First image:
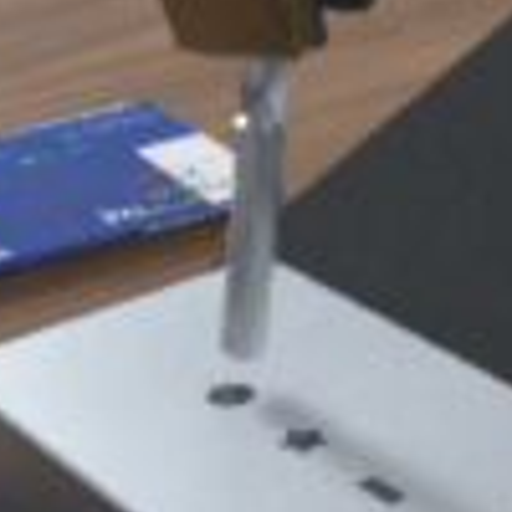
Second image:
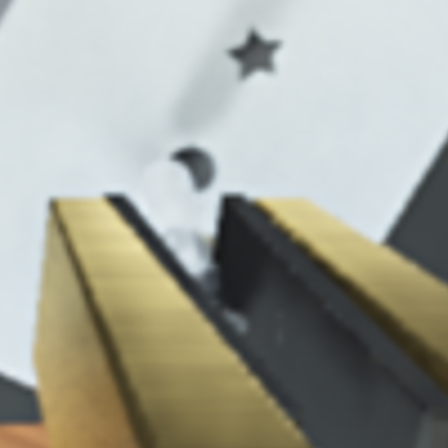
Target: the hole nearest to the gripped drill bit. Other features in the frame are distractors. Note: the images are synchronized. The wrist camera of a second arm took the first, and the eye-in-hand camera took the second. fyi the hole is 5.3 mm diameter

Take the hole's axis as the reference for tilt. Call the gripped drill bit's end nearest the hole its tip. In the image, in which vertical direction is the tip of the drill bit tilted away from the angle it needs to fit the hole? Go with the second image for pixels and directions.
Down
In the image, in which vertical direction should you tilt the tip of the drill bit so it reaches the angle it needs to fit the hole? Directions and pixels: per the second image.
Up
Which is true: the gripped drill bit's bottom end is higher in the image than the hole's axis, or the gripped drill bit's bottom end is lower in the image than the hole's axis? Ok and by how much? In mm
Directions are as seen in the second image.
lower, 0.3 mm
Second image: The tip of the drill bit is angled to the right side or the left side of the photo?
It is angled to the right side.
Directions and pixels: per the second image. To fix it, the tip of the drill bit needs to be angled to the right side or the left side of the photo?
It needs to be angled to the left side.
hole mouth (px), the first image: (230, 394)
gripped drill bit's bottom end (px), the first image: (242, 354)
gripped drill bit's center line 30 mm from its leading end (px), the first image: (264, 78)
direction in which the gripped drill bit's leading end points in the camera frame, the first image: [-0.03, 0.92, 0.39]
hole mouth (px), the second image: (189, 171)
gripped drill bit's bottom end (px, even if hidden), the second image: (164, 183)
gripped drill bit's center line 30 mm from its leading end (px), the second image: (190, 268)
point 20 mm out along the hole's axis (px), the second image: (242, 240)
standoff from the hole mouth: 3.3 mm
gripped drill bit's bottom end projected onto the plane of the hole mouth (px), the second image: (157, 172)
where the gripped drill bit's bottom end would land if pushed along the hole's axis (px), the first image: (244, 381)
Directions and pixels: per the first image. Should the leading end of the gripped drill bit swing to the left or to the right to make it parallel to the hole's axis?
right
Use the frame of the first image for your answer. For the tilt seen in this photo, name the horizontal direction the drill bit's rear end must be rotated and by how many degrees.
Left, 8°
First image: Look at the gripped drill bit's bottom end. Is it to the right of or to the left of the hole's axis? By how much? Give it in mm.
right, 1.6 mm
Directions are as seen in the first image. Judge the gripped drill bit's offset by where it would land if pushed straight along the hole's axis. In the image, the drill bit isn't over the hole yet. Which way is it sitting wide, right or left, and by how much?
Right, 1.6 mm
